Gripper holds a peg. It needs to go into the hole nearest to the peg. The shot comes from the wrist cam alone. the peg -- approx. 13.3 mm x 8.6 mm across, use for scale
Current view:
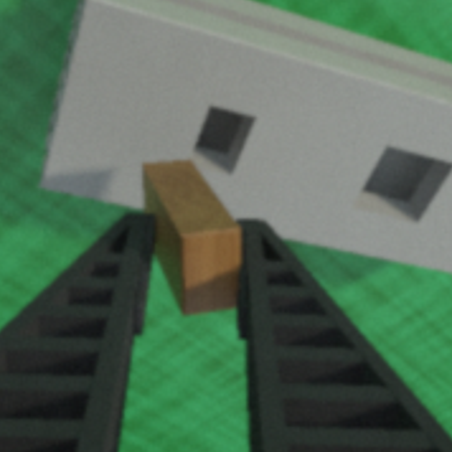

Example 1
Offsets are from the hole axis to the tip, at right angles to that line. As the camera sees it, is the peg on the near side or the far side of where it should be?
the far side
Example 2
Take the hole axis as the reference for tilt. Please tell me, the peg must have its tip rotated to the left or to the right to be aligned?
To the right.
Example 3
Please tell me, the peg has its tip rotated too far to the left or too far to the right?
Too far to the left.
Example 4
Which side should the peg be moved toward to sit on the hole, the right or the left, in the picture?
right
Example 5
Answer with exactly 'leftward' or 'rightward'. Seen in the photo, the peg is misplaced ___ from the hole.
leftward
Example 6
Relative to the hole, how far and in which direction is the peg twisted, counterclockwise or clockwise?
It's twisted 16.0° counterclockwise.
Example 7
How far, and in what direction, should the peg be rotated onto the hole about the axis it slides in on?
16.0 degrees clockwise
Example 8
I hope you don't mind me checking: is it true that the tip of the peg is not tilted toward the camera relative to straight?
Yes
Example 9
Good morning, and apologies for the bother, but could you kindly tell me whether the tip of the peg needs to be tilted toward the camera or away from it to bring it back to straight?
Toward
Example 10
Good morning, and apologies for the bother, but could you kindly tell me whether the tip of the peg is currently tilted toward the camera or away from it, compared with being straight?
Away
